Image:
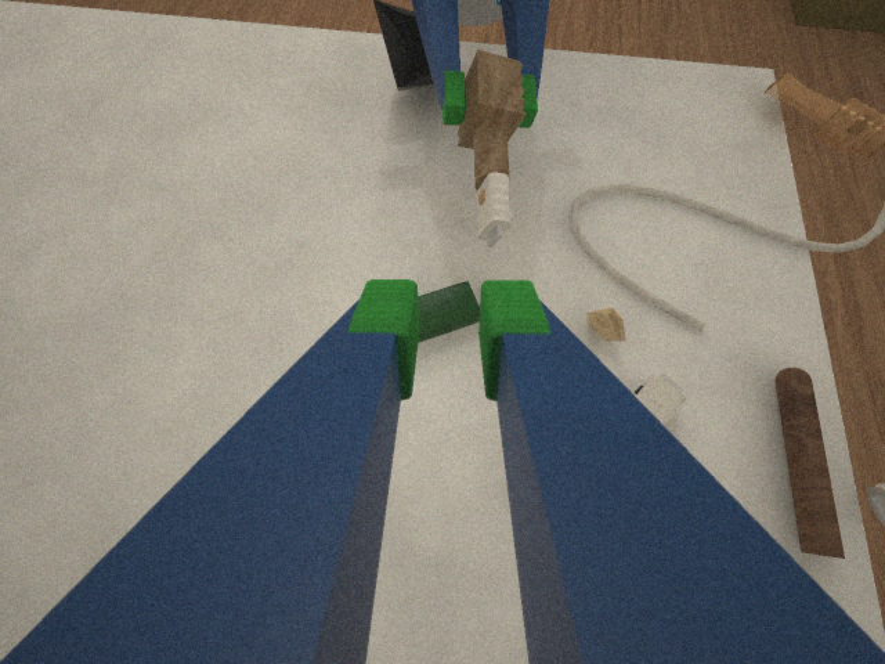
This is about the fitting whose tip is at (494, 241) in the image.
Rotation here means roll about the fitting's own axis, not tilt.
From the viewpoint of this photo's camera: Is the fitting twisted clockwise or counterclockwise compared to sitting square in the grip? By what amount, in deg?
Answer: Clockwise, 11°
